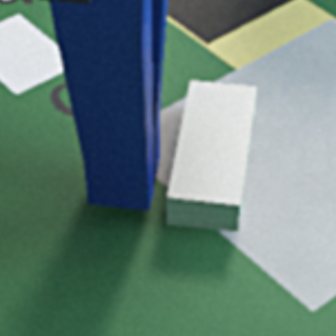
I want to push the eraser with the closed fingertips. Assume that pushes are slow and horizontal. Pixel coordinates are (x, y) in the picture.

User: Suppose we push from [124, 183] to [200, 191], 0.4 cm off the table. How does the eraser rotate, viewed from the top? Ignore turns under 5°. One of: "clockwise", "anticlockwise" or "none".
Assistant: anticlockwise
